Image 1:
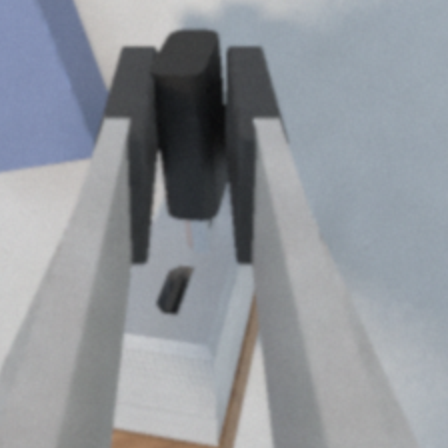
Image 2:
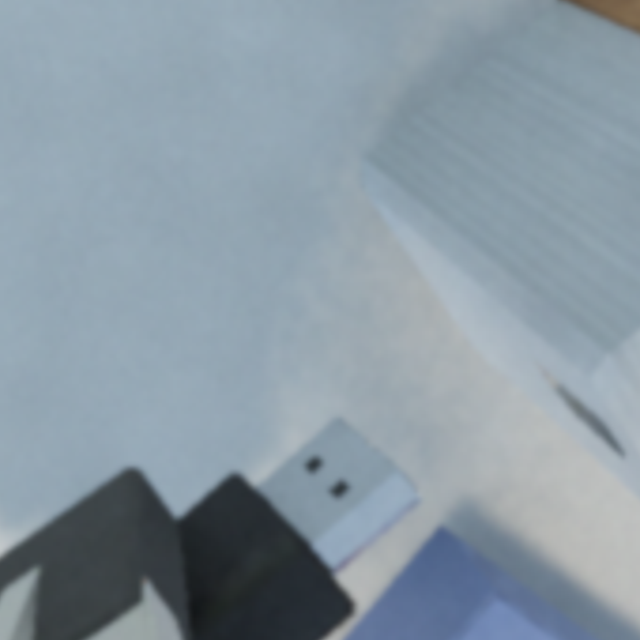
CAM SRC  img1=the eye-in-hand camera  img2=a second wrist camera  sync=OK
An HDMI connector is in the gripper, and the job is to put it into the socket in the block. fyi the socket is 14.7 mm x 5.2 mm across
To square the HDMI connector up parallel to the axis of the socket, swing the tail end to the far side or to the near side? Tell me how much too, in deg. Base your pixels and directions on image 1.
Far side, 4 degrees
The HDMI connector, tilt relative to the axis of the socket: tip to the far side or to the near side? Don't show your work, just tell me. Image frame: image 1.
Far side
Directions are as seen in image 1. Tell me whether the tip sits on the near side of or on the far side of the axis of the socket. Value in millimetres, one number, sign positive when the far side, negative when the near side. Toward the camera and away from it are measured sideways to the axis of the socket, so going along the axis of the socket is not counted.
0.1
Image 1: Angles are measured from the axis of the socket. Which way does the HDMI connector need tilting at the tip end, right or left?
Left
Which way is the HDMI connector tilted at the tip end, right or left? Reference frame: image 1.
Right
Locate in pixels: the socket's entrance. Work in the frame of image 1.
(174, 288)
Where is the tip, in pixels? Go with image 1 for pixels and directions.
(204, 228)
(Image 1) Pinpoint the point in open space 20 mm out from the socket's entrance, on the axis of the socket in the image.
(168, 207)
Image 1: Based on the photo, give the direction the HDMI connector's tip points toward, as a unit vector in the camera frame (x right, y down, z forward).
[0.09, 0.87, 0.49]
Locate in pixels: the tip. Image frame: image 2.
(384, 460)
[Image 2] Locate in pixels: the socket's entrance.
(583, 413)
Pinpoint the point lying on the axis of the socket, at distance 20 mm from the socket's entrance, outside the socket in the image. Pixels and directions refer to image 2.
(377, 570)
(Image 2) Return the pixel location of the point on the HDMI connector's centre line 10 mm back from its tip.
(287, 544)
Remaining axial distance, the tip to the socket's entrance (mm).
14.4 mm
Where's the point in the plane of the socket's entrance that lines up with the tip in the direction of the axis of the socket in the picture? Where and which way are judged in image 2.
(534, 346)
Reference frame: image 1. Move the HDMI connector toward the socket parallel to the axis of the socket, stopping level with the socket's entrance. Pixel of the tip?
(206, 286)
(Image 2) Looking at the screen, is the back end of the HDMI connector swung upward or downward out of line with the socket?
downward
